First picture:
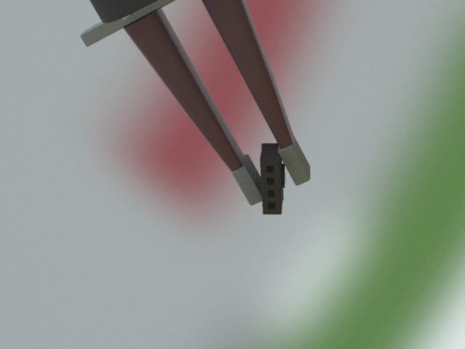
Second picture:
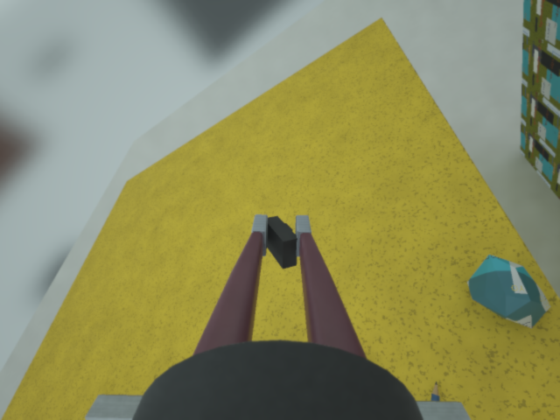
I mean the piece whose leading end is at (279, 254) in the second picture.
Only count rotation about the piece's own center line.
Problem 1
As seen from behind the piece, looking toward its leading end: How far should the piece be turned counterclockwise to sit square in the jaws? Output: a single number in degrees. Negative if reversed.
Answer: -24
